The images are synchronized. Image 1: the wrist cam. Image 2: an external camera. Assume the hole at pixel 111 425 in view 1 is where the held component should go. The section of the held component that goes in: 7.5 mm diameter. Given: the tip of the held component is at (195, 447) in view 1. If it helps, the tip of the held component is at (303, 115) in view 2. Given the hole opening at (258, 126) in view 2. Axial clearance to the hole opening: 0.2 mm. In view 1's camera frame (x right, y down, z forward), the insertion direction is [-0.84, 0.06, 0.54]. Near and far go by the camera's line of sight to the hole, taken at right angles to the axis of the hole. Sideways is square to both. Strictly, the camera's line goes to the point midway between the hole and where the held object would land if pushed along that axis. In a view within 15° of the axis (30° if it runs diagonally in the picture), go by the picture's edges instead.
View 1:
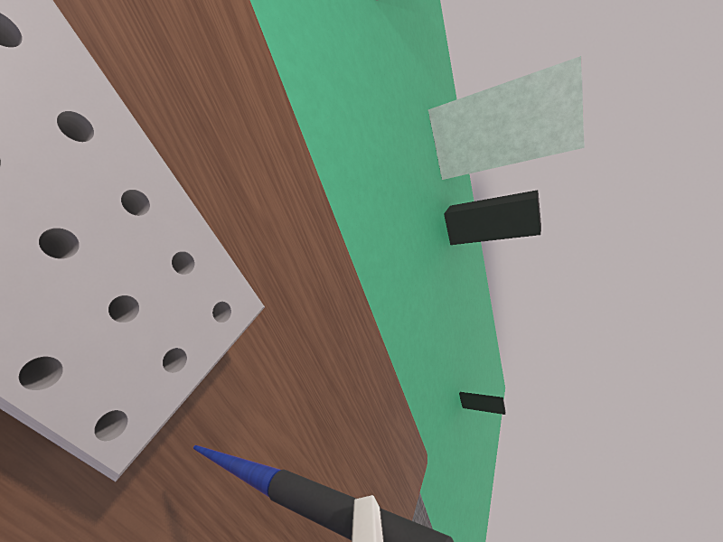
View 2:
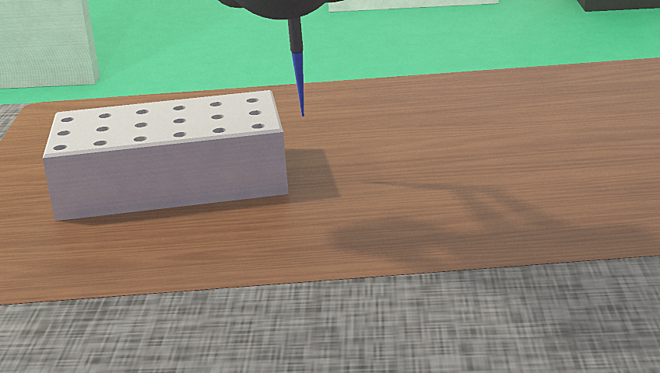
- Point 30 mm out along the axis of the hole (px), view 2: (254, 82)
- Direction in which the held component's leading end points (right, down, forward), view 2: [0.07, 0.89, 0.45]
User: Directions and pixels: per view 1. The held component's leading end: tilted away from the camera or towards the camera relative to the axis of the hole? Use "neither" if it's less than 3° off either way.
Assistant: neither
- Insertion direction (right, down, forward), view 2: [0.06, 0.91, 0.42]
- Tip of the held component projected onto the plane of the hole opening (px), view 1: (194, 447)
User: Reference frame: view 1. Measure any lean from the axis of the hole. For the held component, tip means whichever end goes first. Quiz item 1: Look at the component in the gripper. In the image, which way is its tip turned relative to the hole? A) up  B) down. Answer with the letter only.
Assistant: A
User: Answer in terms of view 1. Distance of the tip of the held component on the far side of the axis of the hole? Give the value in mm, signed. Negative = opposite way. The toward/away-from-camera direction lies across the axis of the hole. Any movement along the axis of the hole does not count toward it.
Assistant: +31.8
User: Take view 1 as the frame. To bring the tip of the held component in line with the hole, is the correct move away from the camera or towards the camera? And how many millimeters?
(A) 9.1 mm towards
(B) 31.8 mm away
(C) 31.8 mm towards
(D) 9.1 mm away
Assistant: C
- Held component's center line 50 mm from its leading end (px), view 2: (296, 44)
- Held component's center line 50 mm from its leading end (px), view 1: (289, 489)
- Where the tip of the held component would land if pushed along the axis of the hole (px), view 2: (303, 116)
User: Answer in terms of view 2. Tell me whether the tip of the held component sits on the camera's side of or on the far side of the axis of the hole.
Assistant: Far side
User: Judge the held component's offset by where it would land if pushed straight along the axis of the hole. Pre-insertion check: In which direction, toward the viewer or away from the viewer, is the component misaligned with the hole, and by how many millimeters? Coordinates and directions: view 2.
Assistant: Away from the viewer, 11.4 mm
